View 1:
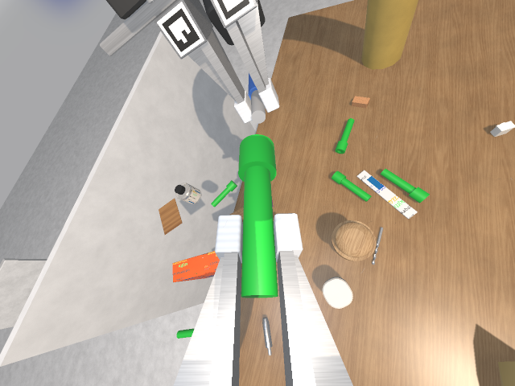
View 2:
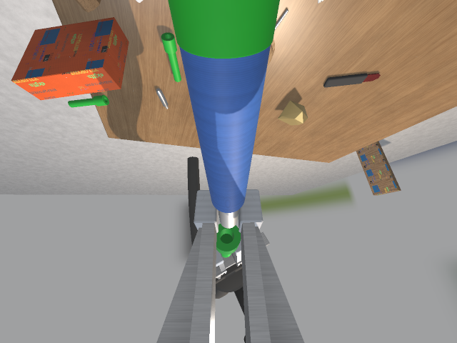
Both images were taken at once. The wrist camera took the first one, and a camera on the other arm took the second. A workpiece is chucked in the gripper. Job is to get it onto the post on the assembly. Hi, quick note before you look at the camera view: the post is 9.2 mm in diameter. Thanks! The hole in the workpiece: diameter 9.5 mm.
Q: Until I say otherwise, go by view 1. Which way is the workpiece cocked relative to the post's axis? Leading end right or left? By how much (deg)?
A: 0 degrees
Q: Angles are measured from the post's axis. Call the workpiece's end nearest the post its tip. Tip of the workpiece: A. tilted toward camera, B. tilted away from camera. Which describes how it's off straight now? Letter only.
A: A
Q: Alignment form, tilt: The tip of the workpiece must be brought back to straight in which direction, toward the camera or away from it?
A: The tip must be brought back 3° away from the camera.
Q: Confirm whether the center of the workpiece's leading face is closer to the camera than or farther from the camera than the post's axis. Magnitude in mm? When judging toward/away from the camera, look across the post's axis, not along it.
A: closer, 0.3 mm
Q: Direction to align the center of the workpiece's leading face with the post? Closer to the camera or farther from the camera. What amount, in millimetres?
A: farther, 0.3 mm
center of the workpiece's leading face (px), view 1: (256, 147)
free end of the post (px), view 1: (258, 117)
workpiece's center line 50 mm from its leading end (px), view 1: (258, 236)
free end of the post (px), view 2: (228, 219)
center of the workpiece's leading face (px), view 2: (226, 235)
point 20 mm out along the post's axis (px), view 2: (228, 230)
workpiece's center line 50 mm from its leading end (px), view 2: (225, 247)
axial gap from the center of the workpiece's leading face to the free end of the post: 29.3 mm
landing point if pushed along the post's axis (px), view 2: (226, 221)
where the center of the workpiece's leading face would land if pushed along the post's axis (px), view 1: (256, 116)
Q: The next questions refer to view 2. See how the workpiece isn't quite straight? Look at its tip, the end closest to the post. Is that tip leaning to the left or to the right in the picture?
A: Right
